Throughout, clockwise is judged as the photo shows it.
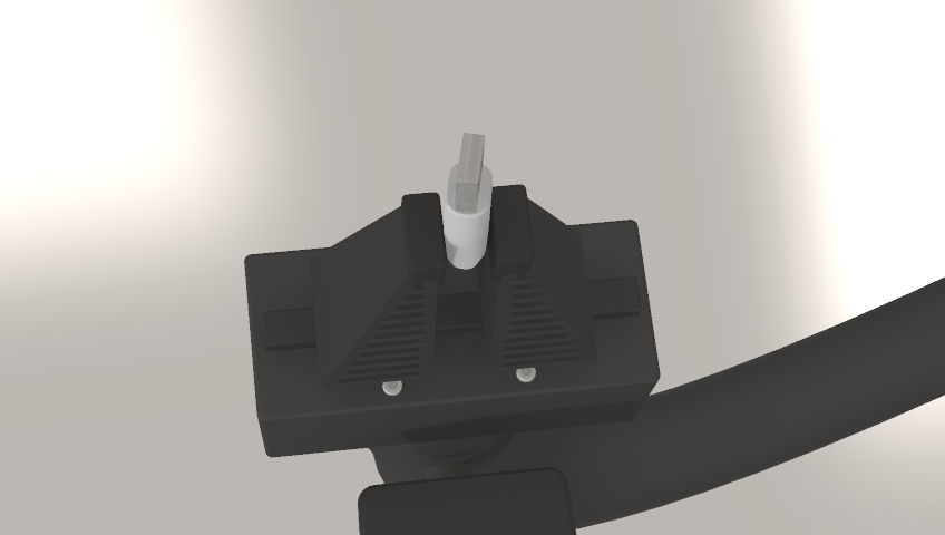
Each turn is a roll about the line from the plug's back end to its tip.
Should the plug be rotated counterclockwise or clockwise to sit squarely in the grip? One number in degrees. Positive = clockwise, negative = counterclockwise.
-14.5
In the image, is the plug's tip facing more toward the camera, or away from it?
toward
